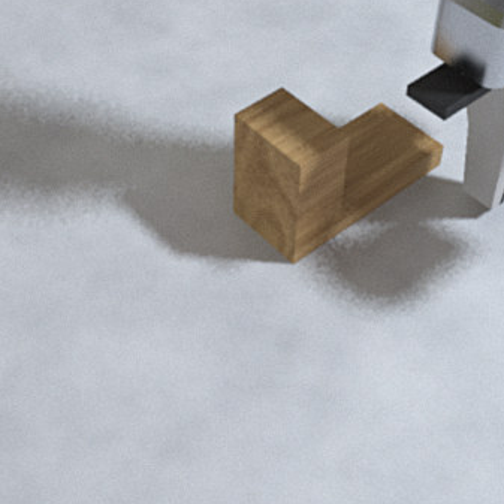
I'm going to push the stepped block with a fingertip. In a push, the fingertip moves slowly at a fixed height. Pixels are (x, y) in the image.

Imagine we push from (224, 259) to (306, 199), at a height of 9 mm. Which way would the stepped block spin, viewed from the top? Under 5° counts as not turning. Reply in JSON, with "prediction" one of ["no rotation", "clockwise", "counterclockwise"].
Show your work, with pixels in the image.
In the image, it goes mostly right.
The center of mass is at (314, 172). Projected to the push's height, it's at (312, 192).
The push's line passes through the center of mass.
Pushing right, through the center of mass, slides it with almost no turn.
Answer: {"prediction": "no rotation"}
